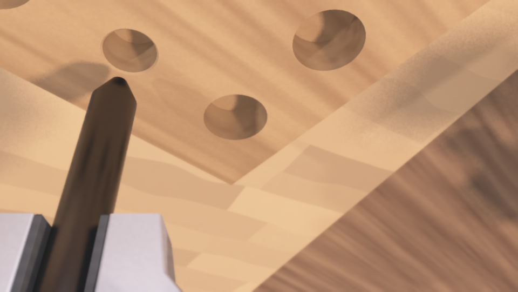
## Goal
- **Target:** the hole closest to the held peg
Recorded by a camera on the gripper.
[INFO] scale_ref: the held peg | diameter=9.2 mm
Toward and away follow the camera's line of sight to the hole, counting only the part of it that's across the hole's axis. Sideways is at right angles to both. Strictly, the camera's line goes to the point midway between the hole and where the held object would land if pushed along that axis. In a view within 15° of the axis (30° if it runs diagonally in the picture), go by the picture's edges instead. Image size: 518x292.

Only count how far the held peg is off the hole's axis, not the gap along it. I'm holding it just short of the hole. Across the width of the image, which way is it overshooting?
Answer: To the left.

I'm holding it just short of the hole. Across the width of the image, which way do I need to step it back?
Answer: To the right.

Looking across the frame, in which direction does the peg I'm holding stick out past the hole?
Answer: To the left.

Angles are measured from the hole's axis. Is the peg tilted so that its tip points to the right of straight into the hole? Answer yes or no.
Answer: yes

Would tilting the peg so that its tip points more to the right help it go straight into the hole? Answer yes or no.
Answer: no

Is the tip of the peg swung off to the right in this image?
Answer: Yes.

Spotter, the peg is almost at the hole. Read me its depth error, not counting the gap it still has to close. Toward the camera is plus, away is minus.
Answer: -3 mm

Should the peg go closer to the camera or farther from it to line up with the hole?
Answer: Closer

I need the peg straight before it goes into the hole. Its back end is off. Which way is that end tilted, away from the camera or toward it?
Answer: Away from the camera.

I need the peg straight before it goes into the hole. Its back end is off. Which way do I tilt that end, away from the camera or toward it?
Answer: Toward the camera.

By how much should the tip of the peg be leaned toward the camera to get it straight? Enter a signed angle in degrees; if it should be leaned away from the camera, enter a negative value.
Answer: -5°
